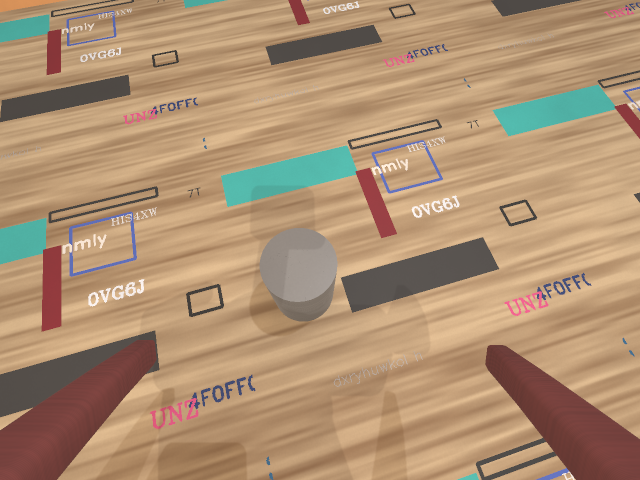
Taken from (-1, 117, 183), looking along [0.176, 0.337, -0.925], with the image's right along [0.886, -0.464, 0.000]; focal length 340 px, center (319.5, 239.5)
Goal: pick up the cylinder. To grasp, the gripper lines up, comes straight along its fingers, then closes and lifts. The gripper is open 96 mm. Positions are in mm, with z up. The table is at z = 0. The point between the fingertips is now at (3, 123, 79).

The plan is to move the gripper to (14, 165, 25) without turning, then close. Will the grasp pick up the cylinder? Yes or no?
Yes

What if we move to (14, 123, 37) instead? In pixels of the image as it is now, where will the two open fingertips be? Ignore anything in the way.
(227, 345) and (460, 349)

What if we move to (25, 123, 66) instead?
(237, 321) and (521, 325)

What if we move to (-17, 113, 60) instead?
(131, 414) and (430, 419)

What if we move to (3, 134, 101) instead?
(100, 300) and (498, 305)
